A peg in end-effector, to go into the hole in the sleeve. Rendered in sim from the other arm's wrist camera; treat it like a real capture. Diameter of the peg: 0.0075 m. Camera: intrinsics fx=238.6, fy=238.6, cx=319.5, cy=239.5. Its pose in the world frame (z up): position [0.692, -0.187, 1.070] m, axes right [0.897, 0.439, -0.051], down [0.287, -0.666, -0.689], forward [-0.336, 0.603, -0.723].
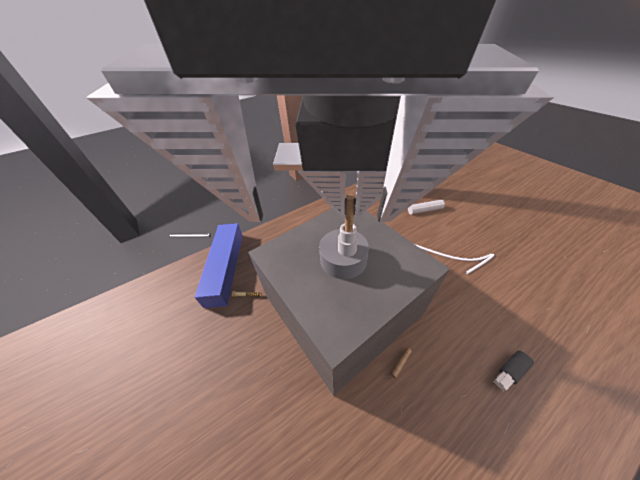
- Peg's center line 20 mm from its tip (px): (349, 213)
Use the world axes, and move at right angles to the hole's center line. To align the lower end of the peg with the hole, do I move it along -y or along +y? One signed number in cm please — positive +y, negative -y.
0.19
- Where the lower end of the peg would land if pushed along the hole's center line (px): (348, 229)
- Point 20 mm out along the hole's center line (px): (349, 211)
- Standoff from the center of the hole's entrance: 0.02 cm
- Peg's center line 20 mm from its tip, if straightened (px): (349, 213)
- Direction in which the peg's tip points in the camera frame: [0.05, 0.69, 0.72]
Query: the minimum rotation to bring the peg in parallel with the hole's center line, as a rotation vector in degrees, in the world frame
[0, 0, 0]
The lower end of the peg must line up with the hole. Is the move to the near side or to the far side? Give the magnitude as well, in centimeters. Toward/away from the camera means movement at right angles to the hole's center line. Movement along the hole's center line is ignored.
0.22 cm to the far side
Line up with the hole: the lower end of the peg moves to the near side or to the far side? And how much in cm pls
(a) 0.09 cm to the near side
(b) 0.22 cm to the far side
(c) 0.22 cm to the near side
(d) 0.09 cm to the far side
b
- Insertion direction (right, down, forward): [0.05, 0.69, 0.72]
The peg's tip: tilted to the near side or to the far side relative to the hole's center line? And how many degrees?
0.1° to the near side
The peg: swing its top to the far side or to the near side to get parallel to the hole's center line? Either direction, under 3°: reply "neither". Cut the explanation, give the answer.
neither
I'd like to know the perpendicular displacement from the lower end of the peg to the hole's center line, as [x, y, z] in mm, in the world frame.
[-1.2, 1.9, 0.0]
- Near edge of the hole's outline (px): (348, 231)
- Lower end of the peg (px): (348, 229)
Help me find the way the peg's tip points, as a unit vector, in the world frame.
[0.00, 0.00, -1.00]
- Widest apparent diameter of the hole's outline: 10 px
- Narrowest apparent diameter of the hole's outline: 7 px
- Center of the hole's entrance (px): (348, 228)
